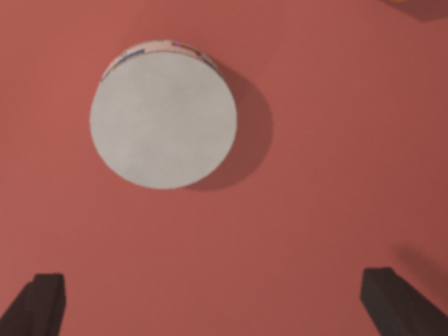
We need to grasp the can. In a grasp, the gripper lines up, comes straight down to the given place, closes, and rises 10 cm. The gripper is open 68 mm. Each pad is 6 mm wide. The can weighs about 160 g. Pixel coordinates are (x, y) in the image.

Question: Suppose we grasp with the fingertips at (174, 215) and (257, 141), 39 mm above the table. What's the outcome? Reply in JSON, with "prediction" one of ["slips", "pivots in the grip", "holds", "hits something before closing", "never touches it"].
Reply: {"prediction": "never touches it"}
